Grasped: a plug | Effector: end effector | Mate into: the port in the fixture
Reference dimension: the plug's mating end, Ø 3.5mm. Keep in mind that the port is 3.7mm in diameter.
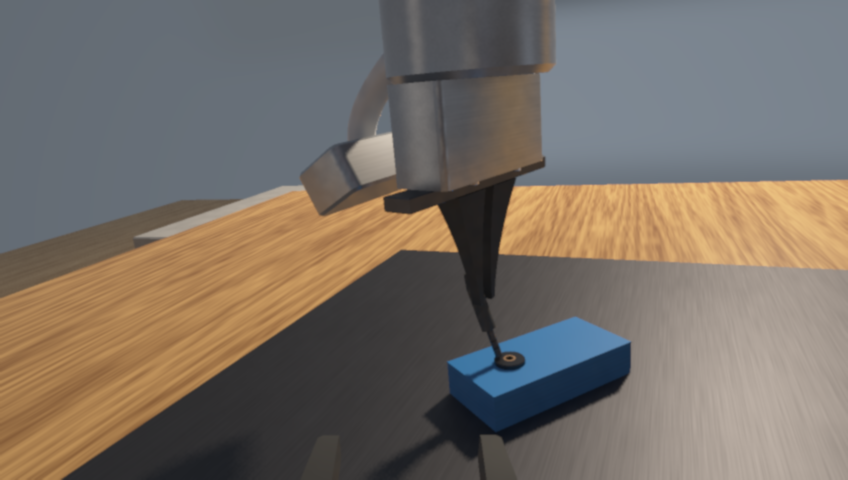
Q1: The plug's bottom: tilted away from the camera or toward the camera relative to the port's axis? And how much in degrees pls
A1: toward, 11°
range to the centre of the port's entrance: 26.3 cm
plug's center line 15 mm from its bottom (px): [488, 326]
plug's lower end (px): [499, 356]
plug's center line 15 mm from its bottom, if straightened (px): [497, 327]
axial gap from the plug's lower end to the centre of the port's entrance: 0.6 mm
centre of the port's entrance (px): [509, 358]
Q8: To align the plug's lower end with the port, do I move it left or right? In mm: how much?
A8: right, 4.7 mm
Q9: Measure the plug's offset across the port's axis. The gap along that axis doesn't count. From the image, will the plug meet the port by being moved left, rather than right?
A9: No
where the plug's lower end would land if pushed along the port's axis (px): [499, 357]
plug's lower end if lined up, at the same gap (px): [509, 357]
